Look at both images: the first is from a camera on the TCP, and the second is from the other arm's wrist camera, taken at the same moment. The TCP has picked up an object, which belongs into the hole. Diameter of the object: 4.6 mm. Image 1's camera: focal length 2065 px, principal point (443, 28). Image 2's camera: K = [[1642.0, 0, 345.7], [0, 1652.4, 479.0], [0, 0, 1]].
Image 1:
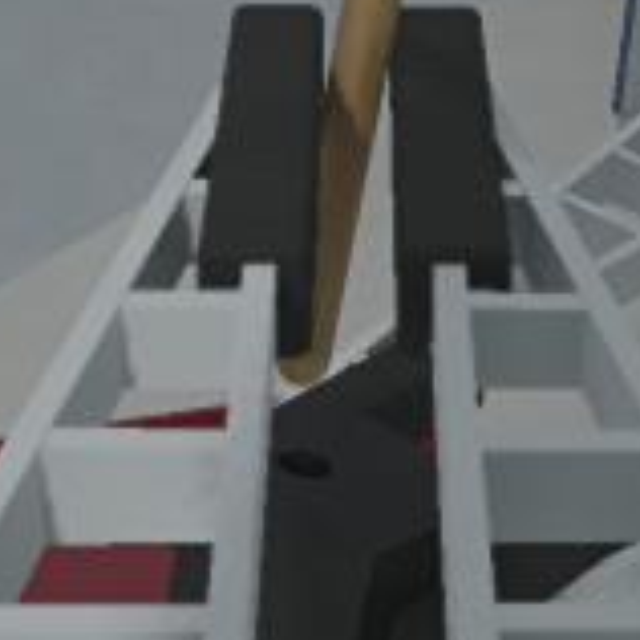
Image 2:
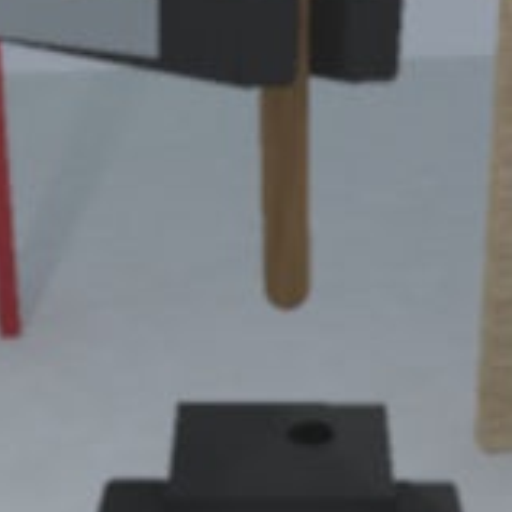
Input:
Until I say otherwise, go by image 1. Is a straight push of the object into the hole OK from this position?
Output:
No. Move the object 1.9 mm right and 6.4 mm away from the camera. Then guide it straight in.
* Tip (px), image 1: (298, 382)
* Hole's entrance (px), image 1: (305, 463)
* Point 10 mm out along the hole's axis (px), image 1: (325, 360)
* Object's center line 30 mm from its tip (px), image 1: (362, 48)
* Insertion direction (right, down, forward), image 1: [-0.19, 0.94, 0.27]
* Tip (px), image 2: (287, 307)
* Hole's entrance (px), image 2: (311, 432)
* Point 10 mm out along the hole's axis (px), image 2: (312, 342)
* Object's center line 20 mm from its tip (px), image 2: (284, 110)
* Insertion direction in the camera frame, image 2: [-0.03, 0.85, 0.52]
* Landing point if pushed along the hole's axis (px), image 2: (286, 402)
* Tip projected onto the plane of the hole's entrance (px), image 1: (276, 494)
